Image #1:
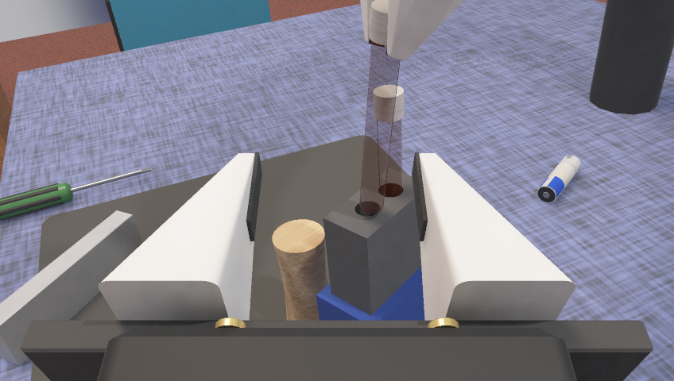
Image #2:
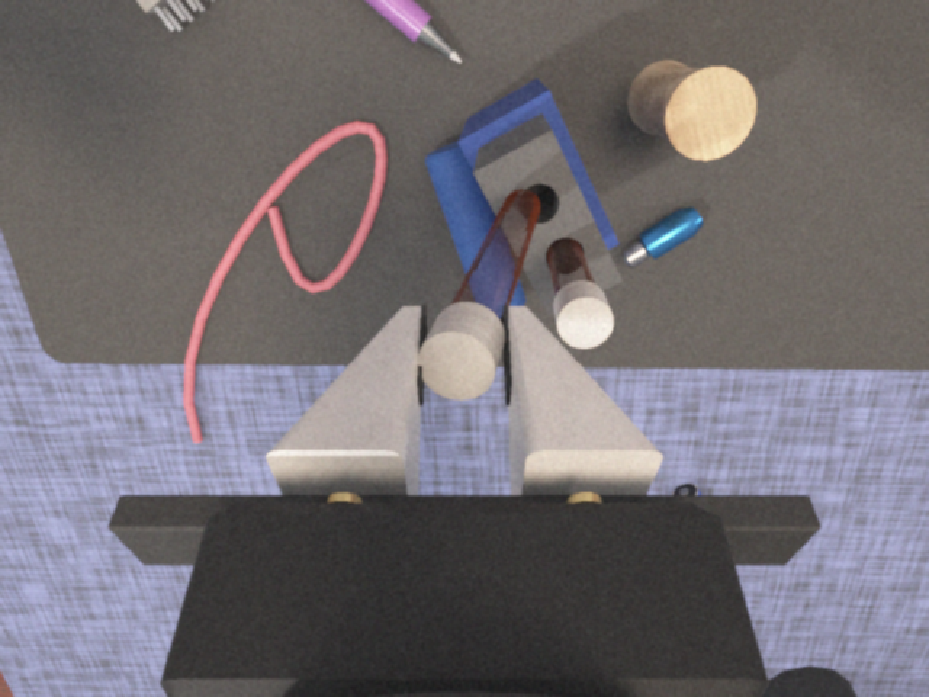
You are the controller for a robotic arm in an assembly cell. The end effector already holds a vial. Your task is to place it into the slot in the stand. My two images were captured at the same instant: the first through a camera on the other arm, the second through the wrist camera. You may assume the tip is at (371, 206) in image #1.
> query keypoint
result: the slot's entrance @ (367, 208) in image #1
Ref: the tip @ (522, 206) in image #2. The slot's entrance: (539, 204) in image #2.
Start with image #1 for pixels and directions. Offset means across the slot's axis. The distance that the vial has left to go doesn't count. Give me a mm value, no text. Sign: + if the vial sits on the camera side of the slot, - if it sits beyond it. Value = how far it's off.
6

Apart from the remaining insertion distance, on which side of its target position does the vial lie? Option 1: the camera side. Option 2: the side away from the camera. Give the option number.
1

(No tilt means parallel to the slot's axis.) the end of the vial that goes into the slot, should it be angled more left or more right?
right

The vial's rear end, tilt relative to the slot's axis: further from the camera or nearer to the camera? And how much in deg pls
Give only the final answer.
Nearer, 7 deg

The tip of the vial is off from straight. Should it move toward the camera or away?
toward

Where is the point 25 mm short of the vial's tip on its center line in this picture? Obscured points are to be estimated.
(374, 168)

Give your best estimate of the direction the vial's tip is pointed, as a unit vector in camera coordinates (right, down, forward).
[-0.03, 0.75, 0.66]

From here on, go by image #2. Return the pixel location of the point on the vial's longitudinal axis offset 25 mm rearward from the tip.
(512, 230)

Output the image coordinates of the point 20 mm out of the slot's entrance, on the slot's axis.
(542, 219)

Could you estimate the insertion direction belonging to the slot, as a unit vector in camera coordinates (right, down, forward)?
[0.05, -0.43, 0.90]

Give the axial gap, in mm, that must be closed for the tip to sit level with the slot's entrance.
5 mm

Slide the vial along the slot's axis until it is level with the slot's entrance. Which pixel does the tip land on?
(521, 203)

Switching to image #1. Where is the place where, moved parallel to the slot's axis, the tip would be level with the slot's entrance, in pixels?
(371, 214)
